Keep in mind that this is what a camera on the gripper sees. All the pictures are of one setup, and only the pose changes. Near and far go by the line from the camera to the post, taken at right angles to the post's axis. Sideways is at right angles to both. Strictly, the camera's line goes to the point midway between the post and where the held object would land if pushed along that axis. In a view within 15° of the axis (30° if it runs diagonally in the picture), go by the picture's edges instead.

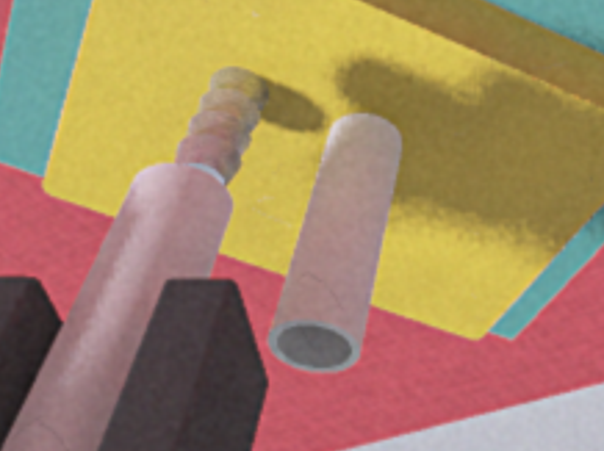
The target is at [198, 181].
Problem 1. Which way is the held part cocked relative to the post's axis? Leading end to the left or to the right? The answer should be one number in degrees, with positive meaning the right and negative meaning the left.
-1

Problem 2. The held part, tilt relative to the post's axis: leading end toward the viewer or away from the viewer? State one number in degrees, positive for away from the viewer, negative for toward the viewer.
1

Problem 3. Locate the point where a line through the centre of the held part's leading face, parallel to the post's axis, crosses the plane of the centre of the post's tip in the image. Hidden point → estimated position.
[215, 126]

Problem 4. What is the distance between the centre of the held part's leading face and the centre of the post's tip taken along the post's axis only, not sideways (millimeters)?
15

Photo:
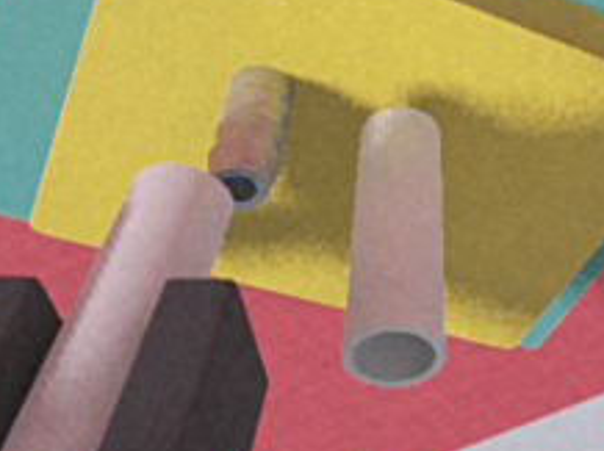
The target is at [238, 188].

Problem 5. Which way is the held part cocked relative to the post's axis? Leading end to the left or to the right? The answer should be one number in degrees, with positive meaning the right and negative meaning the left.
4

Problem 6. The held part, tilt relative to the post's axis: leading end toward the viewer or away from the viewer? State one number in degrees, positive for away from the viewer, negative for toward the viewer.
-4

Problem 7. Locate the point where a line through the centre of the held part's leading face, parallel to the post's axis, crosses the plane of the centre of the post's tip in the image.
[189, 179]

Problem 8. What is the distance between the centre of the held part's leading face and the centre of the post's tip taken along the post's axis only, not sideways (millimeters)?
4

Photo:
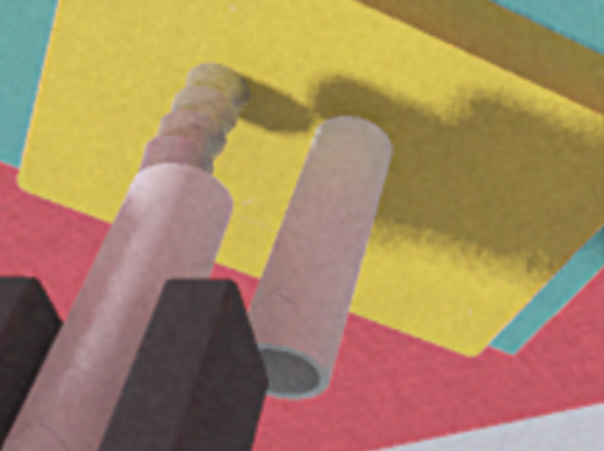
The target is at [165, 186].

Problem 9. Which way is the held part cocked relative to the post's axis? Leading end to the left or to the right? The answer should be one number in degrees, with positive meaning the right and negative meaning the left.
-3

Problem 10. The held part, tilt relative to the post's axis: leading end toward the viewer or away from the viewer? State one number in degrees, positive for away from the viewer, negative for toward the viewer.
2

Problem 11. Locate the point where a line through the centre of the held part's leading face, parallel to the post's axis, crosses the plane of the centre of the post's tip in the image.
[201, 162]

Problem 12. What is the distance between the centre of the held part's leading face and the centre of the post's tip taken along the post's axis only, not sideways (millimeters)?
7

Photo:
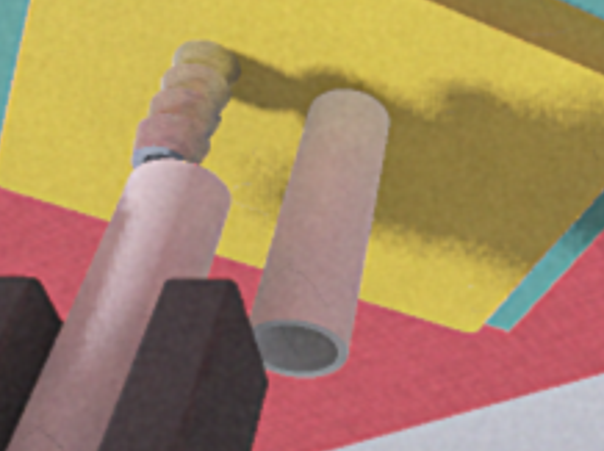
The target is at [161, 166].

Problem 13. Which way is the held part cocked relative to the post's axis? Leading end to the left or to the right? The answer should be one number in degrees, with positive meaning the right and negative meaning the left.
-1

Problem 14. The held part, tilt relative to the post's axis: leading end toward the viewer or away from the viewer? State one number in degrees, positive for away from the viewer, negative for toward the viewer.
-2

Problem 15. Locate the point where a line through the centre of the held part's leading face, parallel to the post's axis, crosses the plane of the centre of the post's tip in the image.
[193, 162]

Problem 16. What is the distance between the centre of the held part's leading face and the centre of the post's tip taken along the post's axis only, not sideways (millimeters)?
6

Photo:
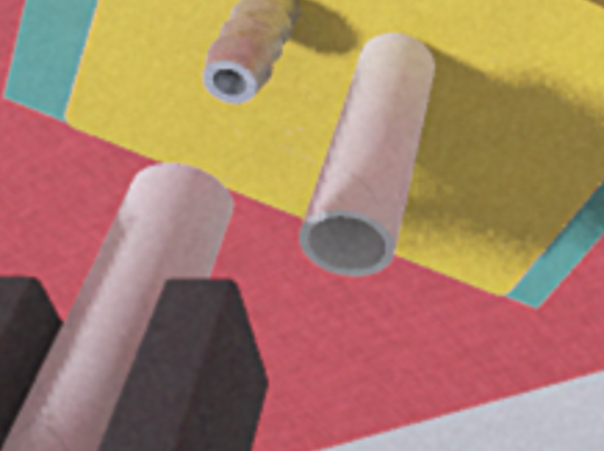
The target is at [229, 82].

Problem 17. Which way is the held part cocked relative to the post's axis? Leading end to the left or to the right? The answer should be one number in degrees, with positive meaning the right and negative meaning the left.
-4

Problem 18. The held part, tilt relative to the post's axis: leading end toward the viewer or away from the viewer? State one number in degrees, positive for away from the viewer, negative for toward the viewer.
-1

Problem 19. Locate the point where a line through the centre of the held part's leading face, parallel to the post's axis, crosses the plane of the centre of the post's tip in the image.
[233, 101]

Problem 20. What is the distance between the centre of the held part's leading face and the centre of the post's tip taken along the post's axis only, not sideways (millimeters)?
23

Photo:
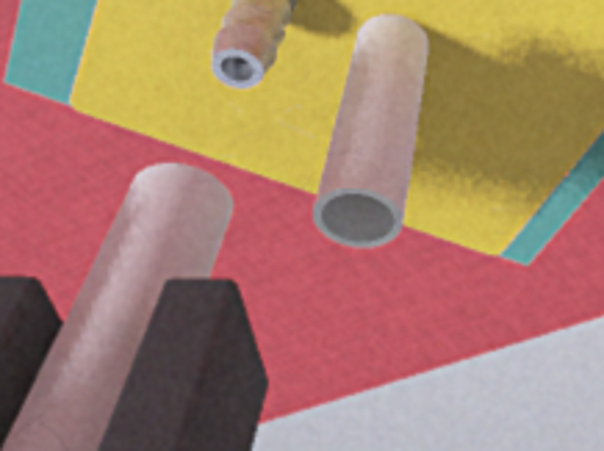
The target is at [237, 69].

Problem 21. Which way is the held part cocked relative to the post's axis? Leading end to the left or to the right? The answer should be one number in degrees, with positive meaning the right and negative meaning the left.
0

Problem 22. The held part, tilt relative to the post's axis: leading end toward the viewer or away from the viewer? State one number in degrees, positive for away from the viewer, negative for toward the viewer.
0

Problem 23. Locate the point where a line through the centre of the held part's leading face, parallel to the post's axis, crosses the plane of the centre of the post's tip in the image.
[237, 69]

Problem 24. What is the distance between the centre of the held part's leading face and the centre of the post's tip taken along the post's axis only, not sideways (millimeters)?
29

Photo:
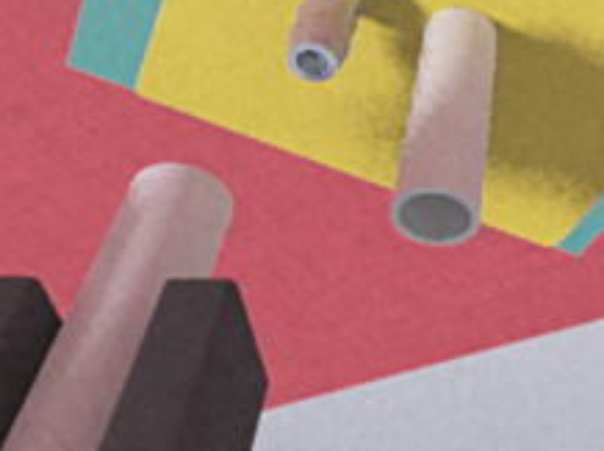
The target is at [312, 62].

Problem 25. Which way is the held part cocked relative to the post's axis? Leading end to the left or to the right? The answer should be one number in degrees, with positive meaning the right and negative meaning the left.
-1

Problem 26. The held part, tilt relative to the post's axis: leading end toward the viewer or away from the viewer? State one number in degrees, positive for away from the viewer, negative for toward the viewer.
2

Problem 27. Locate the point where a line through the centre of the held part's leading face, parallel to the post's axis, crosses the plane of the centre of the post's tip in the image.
[242, 62]

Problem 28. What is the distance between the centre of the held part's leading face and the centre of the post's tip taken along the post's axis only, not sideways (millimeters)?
30

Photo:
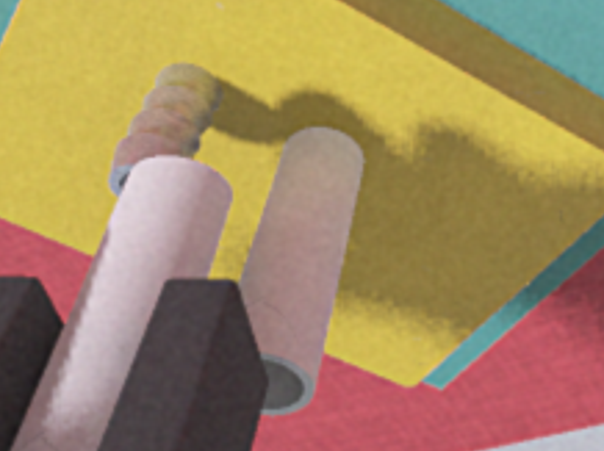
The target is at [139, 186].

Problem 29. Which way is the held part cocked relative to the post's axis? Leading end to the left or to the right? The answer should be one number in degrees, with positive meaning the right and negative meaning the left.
-4

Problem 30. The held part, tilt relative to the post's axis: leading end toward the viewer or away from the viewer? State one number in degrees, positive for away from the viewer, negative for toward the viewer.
-9

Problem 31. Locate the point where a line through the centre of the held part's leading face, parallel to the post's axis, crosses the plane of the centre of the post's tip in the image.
[188, 172]

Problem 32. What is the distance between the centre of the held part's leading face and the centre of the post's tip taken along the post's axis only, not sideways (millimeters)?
3
